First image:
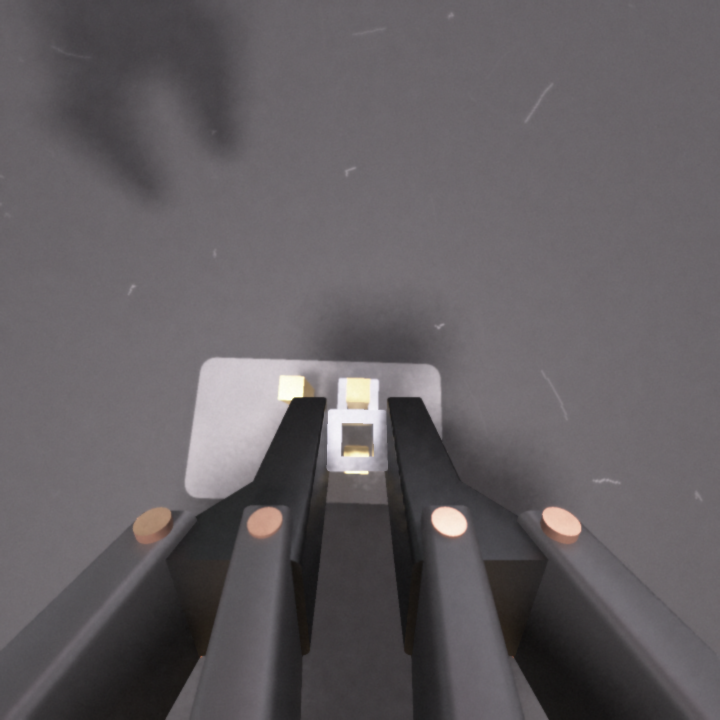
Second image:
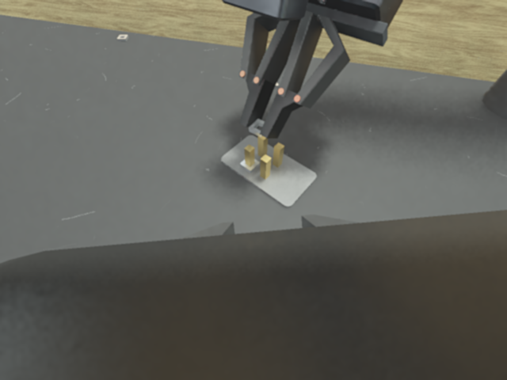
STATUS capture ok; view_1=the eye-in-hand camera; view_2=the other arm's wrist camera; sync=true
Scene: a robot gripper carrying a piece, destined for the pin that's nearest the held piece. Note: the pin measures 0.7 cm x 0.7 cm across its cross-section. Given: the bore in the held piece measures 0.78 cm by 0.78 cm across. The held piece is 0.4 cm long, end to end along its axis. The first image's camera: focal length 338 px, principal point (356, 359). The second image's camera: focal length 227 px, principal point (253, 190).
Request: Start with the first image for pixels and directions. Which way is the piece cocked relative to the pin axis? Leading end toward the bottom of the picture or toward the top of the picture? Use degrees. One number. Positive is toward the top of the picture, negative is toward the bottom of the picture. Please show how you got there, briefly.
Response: Leading end at (356, 441)
10 mm back along its center line: (359, 437)
If it were straight, that would be at (356, 441)
The difference has a component of 4.5 px toward the top of the picture
At about 4.61 px/mm, that's 4.5 / 4.61 = 1.0 mm
Its rear end leans asin(1.0 / 10) = 6° that way, so its leading end points toward the bottom of the picture
Answer: -6
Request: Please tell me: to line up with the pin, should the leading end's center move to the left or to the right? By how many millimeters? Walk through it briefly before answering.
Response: Leading end at (356, 441), pin at (356, 460)
Gap along the axis ≈ 12.4 mm
Pushed straight on, it lands at (356, 440)
Its miss has a component of 0.3 px to the right
Scale that way ≈ 3.51 px/mm
Offset = 0.3 / 3.51 = 0.1 mm
Answer: Left, 0.1 mm
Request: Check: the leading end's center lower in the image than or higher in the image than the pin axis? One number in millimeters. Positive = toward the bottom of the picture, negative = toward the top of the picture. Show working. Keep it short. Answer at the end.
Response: Leading end at (356, 441), pin at (356, 460)
Gap along the axis ≈ 12.4 mm
Pushed straight on, it lands at (356, 440)
Its miss has a component of 19.1 px toward the top of the picture
Scale that way ≈ 3.63 px/mm
Offset = 19.1 / 3.63 = 5.3 mm
Answer: -5.3
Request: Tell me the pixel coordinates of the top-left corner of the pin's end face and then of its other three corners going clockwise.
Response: (344, 446), (368, 447), (368, 473), (343, 472)
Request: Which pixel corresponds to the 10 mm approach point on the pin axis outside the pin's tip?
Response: (356, 462)
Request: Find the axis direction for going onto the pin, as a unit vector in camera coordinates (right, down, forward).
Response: [0.00, 0.23, 0.97]
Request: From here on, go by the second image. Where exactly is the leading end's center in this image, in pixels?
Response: (259, 129)
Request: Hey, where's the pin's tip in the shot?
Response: (263, 136)
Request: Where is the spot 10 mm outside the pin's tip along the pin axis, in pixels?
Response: (263, 128)
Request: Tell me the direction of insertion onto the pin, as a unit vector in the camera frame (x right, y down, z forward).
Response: [0.01, 0.55, 0.83]
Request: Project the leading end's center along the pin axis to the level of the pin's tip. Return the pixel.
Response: (259, 139)
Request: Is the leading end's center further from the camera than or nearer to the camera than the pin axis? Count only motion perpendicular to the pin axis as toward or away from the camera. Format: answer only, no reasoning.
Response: Nearer
